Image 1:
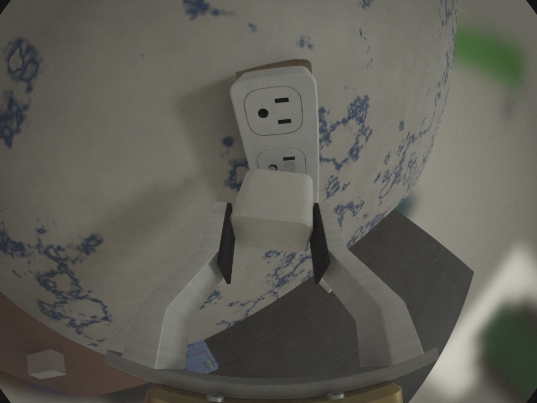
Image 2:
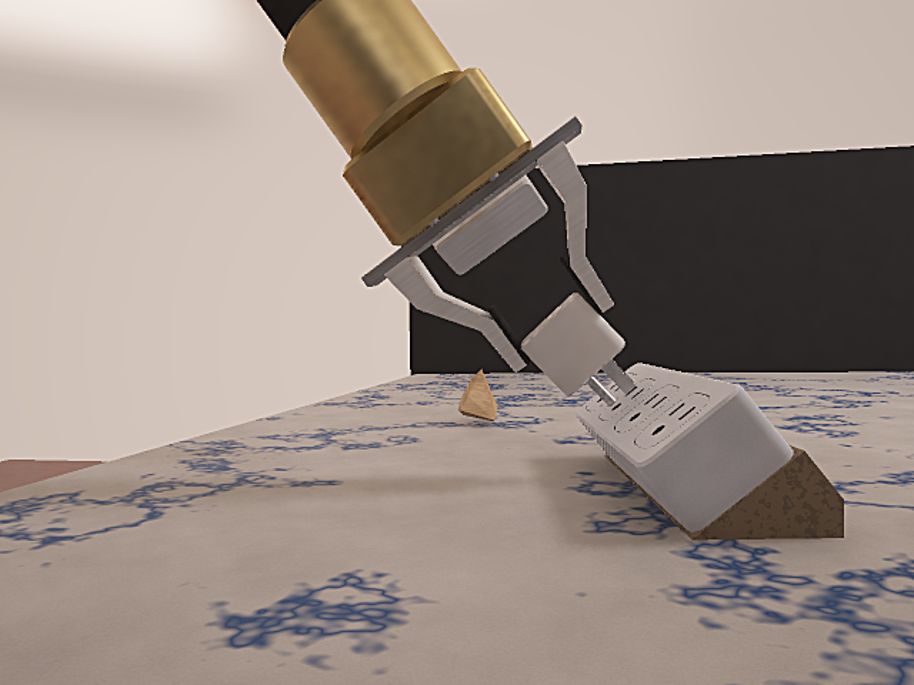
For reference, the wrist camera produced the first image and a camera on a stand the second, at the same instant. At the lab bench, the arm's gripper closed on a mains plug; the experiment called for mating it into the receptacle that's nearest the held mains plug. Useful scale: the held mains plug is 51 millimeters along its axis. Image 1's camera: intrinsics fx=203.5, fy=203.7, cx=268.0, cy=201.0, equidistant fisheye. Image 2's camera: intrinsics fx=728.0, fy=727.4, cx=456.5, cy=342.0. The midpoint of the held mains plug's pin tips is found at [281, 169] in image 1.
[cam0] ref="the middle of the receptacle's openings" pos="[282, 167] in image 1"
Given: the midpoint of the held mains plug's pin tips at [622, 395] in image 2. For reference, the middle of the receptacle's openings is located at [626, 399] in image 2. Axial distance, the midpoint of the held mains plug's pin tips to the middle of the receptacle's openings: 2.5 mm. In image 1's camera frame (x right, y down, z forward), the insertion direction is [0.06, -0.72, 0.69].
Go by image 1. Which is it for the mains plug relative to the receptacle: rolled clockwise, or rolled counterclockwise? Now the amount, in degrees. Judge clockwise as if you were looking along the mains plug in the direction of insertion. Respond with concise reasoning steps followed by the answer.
Across its tip, its midline runs from [268, 168] to [294, 170]
Matched to the receptacle, that would run from [268, 170] to [294, 169]
So it's rolled about 9° clockwise
So: 9 deg clockwise
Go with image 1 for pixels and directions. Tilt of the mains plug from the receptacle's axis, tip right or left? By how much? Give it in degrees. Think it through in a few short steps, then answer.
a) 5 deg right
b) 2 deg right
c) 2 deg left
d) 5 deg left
Tip at [281, 169]
50 mm back along its center line: [270, 234]
If it were straight, that would be at [280, 235]
The difference has a component of 9.5 px left
At about 2.14 px/mm, that's 9.5 / 2.14 = 4.4 mm
Its tail end leans asin(4.4 / 50) = 5° that way, so its tip points right
So: a
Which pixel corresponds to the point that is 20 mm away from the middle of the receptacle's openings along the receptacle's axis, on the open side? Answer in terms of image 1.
[281, 188]
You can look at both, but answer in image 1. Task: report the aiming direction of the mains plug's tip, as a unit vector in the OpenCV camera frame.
[0.15, -0.71, 0.69]
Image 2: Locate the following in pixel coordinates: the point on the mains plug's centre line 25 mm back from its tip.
[585, 357]
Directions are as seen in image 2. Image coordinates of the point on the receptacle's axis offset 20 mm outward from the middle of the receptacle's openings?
[599, 366]
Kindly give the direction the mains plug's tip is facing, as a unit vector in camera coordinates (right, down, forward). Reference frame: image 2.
[0.69, 0.72, -0.01]
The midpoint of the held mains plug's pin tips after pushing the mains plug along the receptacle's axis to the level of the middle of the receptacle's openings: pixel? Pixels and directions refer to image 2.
[625, 399]
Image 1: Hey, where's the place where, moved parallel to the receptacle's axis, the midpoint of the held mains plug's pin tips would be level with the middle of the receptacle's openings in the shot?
[281, 167]
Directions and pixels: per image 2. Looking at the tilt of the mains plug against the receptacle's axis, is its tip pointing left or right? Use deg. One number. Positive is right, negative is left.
+5
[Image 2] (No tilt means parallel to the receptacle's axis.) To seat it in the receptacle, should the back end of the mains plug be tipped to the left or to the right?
right
